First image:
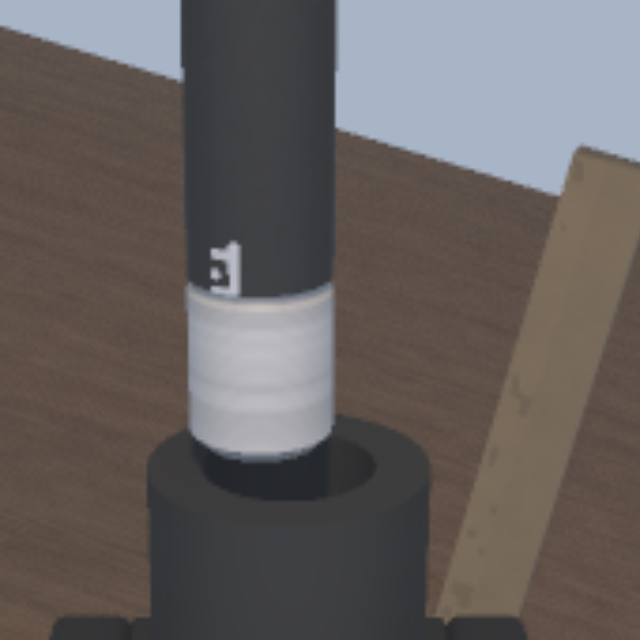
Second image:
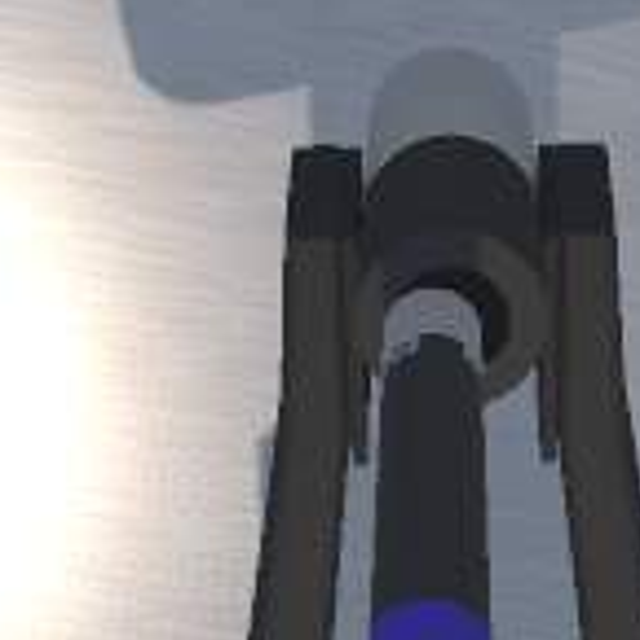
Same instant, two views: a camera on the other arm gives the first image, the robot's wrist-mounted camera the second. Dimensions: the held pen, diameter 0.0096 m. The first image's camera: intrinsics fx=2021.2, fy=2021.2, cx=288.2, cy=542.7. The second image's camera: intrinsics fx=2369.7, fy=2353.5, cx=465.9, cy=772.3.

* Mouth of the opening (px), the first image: (288, 464)
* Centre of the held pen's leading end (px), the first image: (261, 439)
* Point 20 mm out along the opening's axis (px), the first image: (288, 176)
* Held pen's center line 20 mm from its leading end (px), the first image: (259, 147)
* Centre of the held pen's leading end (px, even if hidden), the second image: (432, 329)
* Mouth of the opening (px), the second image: (451, 321)
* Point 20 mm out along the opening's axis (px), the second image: (451, 409)
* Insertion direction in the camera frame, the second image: [-0.01, -0.56, 0.83]
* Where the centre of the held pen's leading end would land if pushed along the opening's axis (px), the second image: (432, 321)
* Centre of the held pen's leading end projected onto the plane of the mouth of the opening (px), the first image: (261, 464)
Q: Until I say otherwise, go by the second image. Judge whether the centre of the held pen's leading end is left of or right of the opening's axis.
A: Left
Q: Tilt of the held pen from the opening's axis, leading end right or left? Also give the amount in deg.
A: 0°
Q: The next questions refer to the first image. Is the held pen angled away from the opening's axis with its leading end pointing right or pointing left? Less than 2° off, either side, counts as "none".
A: none
